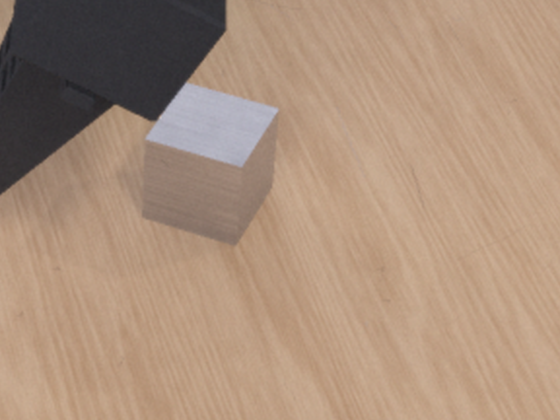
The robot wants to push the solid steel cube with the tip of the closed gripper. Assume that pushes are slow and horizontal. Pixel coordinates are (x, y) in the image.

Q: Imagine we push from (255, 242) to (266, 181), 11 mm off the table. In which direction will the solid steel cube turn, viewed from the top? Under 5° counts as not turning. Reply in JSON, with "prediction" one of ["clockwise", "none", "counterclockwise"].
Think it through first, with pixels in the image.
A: In the image, it goes mostly up.
The center of mass is at (210, 163). Projected to the push's height, it's at (209, 182).
The push's line passes right of the center of mass.
Pushing up, right of the center of mass, turns it counterclockwise.
Answer: {"prediction": "counterclockwise"}
